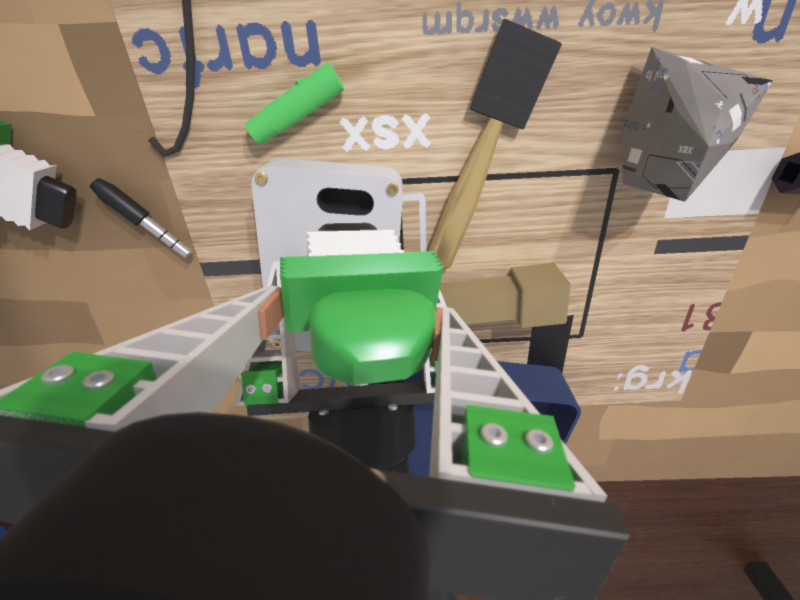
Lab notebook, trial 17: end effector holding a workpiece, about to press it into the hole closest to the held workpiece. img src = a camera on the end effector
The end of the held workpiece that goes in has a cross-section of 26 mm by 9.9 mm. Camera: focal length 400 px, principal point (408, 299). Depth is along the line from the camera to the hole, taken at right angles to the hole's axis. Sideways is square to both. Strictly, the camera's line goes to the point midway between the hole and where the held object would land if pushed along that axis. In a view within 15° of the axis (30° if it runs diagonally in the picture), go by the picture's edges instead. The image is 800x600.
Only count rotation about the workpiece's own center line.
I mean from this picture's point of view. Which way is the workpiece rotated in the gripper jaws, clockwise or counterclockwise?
clockwise

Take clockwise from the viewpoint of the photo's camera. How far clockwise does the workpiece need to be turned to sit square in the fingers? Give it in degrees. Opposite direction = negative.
-2
